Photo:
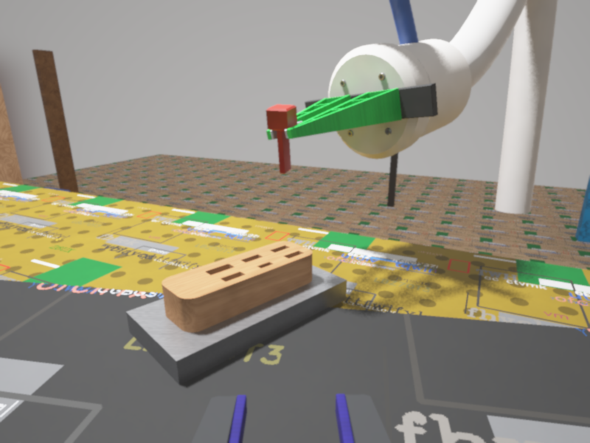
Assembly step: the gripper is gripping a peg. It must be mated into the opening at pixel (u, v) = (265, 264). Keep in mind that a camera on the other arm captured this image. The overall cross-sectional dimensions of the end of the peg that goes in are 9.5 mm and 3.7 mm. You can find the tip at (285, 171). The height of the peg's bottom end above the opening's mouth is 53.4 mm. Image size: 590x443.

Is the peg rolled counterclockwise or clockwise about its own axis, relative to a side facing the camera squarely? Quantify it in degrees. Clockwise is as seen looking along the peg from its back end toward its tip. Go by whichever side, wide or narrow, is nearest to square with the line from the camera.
Unclear from this view: somewhere between 54° clockwise and 22° clockwise. I'd look again from closer, or from another side.

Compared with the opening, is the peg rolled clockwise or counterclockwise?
Counterclockwise

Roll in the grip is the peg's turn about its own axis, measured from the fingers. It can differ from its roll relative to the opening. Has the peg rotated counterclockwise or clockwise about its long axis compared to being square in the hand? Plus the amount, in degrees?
Hard to tell from this view: somewhere between 3° counterclockwise and 34° counterclockwise. A closer look or another angle would help.

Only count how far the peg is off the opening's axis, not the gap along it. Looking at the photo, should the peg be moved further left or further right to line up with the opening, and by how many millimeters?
Further left, 13.7 mm

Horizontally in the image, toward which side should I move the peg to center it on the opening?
The left.

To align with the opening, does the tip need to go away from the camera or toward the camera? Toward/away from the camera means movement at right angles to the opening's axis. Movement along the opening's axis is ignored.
Toward

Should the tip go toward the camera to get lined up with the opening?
Yes

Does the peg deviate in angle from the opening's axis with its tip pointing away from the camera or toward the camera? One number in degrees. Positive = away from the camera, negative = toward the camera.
9

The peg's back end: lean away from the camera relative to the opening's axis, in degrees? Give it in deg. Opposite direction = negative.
-9
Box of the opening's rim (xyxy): [257, 261, 273, 268]
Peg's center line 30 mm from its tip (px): (282, 123)
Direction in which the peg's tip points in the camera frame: [0.04, 0.88, 0.47]
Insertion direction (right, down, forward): [0.00, 0.95, 0.32]
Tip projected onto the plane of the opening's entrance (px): (286, 250)
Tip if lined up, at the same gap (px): (262, 179)
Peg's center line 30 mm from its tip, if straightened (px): (284, 122)
